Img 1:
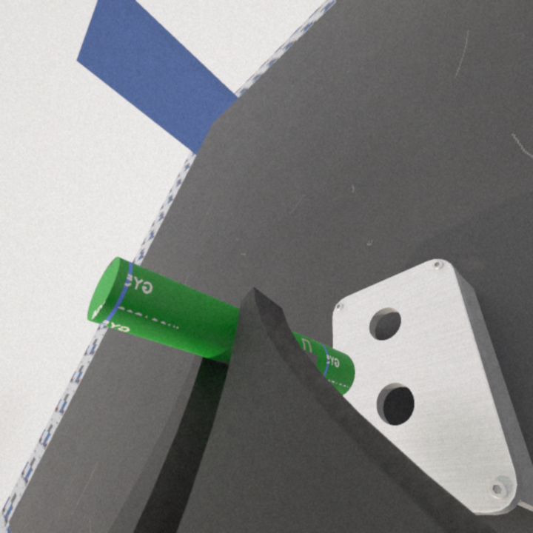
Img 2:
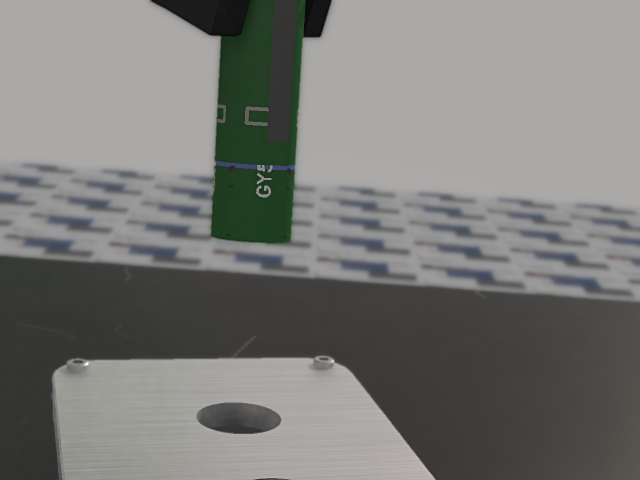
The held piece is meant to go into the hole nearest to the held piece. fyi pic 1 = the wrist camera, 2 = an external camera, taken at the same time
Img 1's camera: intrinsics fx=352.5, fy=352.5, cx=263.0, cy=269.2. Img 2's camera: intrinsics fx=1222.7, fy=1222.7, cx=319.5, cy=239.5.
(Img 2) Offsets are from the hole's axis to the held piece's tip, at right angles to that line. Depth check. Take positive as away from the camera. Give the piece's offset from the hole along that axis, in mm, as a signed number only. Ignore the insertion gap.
+0.9

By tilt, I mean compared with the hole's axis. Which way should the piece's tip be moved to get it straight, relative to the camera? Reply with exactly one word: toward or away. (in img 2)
away

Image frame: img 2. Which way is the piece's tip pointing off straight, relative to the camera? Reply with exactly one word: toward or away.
toward
